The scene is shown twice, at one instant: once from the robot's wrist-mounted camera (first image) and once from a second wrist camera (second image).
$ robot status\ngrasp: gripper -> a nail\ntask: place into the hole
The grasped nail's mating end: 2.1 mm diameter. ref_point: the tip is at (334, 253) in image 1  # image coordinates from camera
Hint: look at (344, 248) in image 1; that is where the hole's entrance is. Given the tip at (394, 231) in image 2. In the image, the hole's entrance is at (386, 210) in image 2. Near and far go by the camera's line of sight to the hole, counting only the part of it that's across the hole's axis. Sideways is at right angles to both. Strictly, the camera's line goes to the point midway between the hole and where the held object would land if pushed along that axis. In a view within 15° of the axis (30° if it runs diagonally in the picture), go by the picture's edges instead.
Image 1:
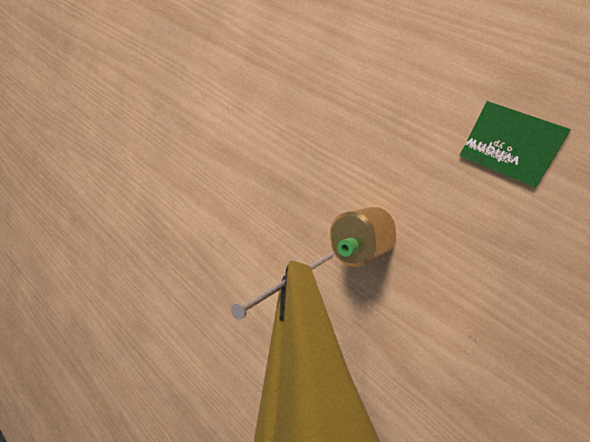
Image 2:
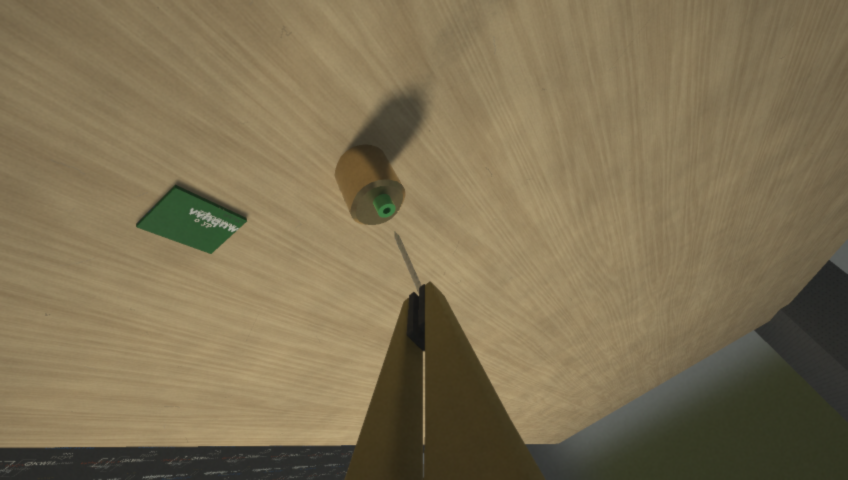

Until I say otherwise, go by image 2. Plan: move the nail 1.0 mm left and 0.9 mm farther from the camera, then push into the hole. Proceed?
Not yet. That move goes the wrong way. Swing the nail's rear end 2.1° right and 6.3° farther from the camera, pivoting on its tip. Shift the nail 1.0 mm right and 0.9 mm farther from the camera. Then guide it straight in.
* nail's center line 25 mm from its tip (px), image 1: (306, 270)
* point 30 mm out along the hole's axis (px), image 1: (307, 262)
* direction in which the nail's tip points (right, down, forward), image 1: [0.48, -0.17, 0.86]
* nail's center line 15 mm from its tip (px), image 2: (406, 258)
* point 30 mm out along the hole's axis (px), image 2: (415, 267)
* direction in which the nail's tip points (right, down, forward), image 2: [-0.33, -0.67, 0.66]
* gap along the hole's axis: 11.9 mm
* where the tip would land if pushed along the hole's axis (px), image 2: (384, 210)
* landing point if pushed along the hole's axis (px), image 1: (347, 248)
